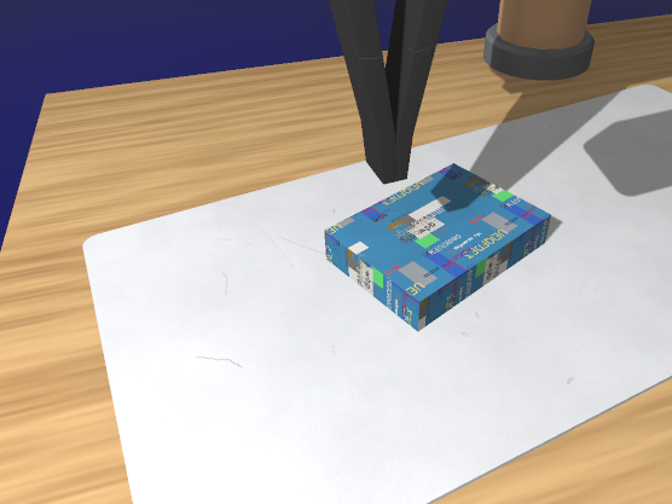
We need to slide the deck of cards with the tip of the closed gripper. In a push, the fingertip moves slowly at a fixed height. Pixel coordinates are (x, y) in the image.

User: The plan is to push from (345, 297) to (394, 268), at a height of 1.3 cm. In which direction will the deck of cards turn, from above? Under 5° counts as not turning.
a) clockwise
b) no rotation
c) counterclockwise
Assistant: b
